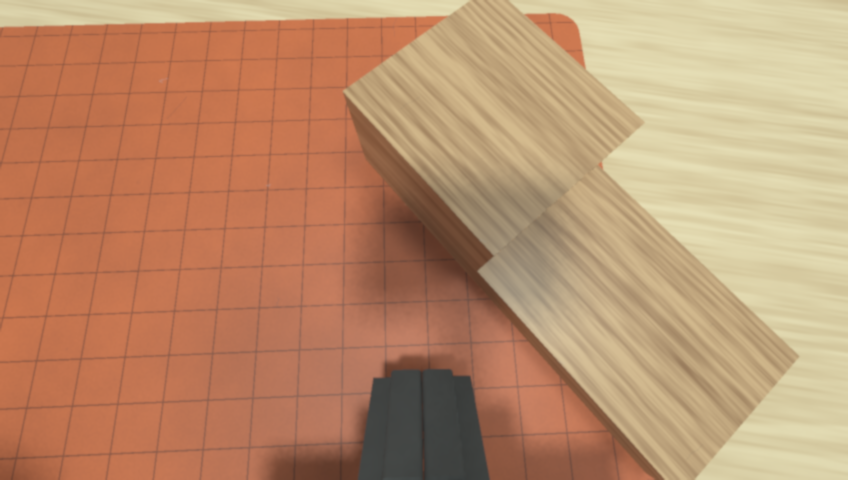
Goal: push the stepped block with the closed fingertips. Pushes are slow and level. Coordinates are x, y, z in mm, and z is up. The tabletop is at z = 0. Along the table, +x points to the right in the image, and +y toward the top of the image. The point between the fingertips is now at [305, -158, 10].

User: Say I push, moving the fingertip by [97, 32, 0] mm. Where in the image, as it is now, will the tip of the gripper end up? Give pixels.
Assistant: [702, 290]

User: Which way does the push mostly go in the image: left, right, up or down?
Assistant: right

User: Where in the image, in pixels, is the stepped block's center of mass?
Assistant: [527, 200]

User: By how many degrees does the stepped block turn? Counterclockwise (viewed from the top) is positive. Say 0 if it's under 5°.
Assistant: 38

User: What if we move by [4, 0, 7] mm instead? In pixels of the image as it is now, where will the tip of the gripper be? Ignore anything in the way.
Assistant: [435, 394]

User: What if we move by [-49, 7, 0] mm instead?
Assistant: [270, 367]
